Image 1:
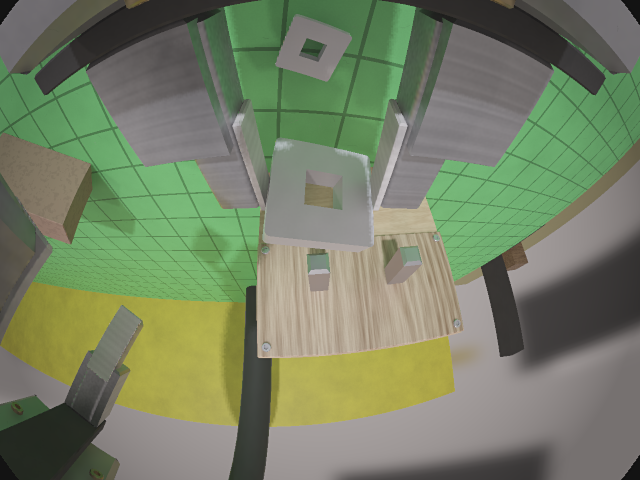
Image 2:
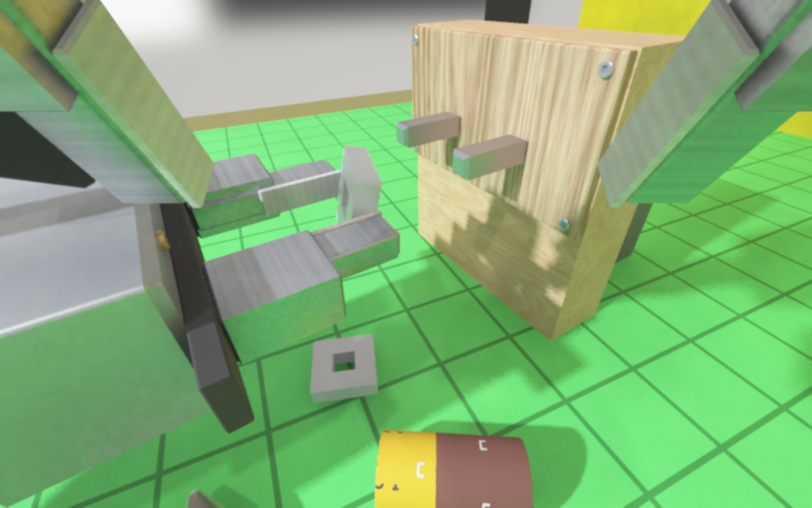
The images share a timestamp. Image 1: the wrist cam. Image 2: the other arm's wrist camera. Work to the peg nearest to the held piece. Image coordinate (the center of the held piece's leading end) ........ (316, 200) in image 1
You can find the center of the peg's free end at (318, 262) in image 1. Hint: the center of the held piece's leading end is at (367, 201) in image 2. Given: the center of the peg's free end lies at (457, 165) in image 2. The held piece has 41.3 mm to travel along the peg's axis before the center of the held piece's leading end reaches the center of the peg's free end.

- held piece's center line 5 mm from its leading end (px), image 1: (321, 193)
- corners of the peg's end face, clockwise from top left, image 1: (310, 255), (325, 254), (326, 268), (311, 269)
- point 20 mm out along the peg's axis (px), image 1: (317, 242)
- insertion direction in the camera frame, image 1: [0.00, 0.45, 0.89]
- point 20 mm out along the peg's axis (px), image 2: (416, 177)
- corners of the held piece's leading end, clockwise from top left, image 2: (365, 146), (382, 182), (368, 259), (355, 215)
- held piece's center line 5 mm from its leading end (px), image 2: (353, 200)
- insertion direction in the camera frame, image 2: [0.85, -0.33, 0.42]
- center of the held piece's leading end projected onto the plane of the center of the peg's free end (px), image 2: (457, 174)
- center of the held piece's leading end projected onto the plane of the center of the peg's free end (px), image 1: (317, 254)
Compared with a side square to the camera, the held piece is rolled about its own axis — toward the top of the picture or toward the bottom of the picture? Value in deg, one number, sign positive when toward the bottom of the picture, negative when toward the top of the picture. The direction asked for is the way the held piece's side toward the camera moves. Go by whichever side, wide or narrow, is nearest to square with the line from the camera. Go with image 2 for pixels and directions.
28
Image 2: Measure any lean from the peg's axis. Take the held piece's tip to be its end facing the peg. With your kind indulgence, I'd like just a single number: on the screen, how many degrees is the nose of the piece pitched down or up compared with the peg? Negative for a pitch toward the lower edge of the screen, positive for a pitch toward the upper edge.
-19°
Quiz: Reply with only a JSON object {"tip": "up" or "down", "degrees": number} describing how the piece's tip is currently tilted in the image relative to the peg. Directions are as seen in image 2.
{"tip": "down", "degrees": 19}
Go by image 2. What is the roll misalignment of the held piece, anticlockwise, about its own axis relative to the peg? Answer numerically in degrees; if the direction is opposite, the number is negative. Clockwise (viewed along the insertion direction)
-4
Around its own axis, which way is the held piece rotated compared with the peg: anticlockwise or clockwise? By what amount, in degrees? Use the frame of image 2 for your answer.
4° clockwise
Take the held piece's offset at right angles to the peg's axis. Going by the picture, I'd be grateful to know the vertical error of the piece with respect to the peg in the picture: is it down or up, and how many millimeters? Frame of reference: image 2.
Down, 3 mm
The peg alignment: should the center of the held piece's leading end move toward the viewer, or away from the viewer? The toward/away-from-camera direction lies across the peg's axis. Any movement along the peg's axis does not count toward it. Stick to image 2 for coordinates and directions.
toward
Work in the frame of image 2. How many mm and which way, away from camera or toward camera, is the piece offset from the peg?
2 mm away from the camera.
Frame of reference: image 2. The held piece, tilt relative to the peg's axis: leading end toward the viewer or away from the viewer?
toward
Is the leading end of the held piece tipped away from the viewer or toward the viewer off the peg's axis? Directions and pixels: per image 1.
away
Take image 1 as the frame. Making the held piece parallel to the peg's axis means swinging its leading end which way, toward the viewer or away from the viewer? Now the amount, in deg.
13° toward
